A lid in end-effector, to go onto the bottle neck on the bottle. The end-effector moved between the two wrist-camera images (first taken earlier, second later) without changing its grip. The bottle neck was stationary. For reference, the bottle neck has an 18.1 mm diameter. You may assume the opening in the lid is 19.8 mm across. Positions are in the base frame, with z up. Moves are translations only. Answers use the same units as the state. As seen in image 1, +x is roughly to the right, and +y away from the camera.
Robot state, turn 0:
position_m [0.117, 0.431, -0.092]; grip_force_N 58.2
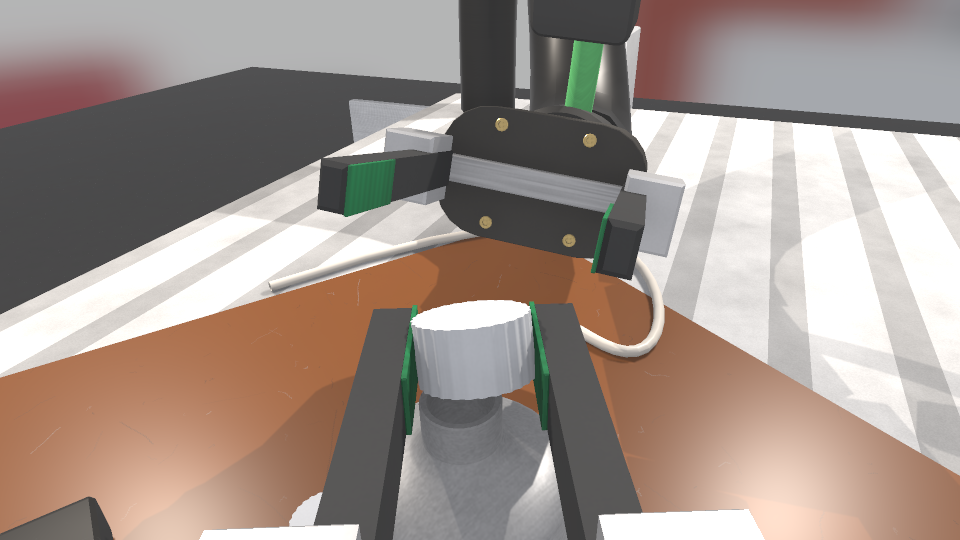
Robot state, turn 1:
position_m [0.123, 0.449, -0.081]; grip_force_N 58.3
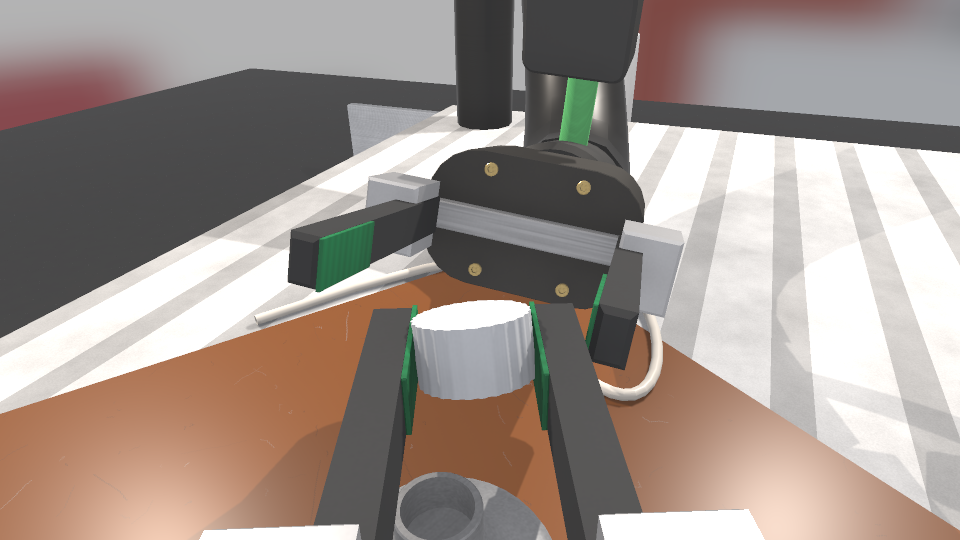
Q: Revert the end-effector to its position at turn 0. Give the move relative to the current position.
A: [-0.006, -0.018, -0.011]
